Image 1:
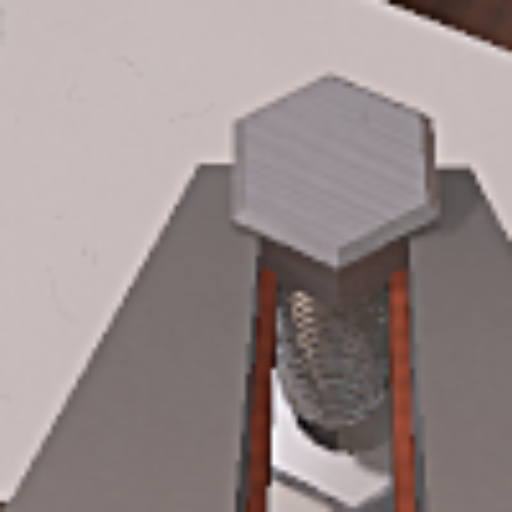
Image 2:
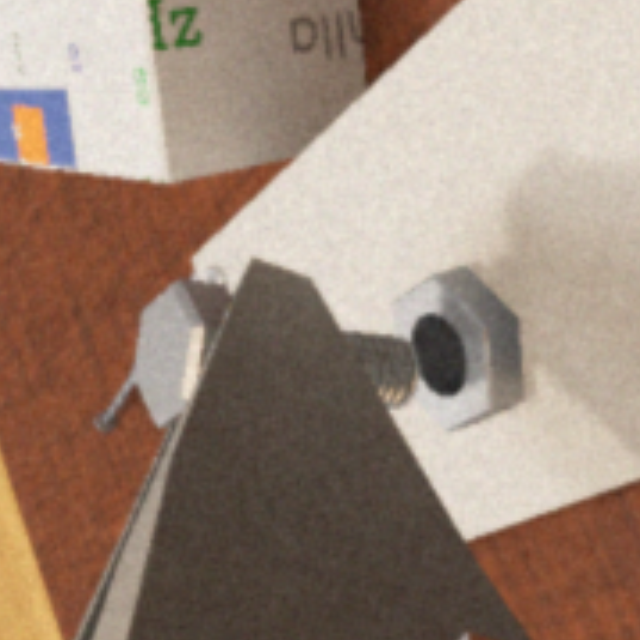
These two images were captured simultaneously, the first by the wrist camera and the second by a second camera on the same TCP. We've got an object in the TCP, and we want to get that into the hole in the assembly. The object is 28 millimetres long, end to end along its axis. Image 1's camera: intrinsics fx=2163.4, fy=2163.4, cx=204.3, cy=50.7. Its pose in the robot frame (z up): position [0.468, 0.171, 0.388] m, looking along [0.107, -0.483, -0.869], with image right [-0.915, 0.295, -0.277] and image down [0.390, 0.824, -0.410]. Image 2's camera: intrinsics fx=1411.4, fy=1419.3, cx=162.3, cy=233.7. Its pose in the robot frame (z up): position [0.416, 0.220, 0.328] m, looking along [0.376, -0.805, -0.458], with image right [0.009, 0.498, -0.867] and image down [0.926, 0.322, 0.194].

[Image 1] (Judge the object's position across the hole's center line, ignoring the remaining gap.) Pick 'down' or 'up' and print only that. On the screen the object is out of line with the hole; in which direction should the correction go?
up
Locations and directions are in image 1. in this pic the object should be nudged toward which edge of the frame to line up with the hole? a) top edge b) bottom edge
a
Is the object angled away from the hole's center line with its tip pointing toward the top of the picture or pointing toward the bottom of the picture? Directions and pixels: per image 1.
down
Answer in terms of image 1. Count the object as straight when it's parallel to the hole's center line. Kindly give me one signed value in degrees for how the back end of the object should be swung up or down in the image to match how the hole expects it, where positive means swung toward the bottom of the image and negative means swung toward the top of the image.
+12°
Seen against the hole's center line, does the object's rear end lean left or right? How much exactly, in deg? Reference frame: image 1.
13° right
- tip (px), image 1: [332, 379]
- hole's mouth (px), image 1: [350, 392]
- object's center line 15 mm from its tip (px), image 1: [333, 270]
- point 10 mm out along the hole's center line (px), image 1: [319, 353]
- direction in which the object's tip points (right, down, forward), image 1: [0.04, 0.60, 0.80]
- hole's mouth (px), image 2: [438, 355]
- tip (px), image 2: [398, 373]
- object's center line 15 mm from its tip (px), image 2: [276, 362]
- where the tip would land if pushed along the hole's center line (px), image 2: [441, 359]
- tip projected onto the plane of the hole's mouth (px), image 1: [350, 401]
